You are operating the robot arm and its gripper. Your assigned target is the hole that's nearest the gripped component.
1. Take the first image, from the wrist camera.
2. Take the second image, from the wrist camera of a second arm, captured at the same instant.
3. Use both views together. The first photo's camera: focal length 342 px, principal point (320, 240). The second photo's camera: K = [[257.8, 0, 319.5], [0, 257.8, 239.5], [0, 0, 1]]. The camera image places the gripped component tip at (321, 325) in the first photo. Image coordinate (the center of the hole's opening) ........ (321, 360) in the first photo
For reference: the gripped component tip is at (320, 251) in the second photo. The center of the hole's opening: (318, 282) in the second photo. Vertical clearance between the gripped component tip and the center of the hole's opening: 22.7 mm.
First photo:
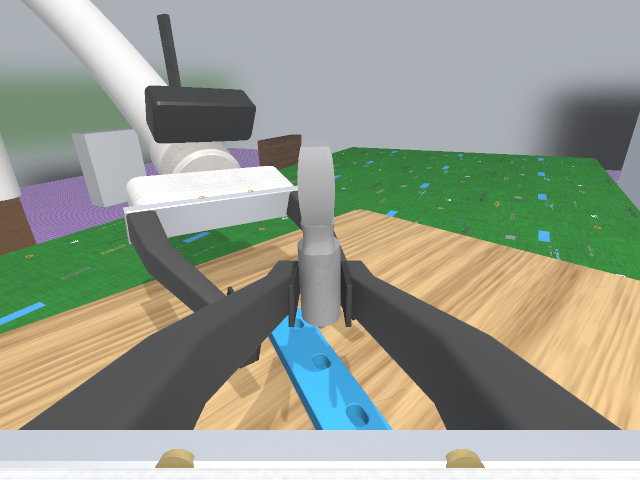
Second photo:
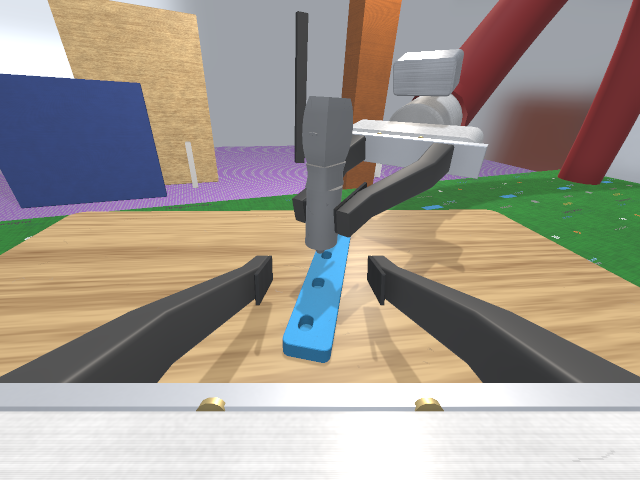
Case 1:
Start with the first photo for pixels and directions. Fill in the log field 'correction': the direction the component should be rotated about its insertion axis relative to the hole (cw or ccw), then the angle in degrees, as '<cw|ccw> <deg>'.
ccw 25
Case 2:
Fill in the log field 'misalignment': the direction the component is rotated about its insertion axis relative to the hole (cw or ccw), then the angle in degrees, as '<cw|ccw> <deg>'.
cw 25
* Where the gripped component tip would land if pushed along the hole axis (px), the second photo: (318, 281)
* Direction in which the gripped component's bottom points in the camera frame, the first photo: [0.03, 0.92, 0.39]
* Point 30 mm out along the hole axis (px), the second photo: (320, 242)
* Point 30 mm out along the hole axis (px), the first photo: (319, 310)
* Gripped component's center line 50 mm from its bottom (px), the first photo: (318, 224)
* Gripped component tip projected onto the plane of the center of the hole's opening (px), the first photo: (322, 362)
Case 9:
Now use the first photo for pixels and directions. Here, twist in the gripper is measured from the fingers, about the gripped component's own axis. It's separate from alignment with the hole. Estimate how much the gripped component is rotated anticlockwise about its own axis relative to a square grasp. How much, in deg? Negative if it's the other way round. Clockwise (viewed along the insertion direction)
0
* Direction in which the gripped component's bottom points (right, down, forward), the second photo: [-0.06, 0.87, 0.48]
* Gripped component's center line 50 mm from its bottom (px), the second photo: (326, 169)
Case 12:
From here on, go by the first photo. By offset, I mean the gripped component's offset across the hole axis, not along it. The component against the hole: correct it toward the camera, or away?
away
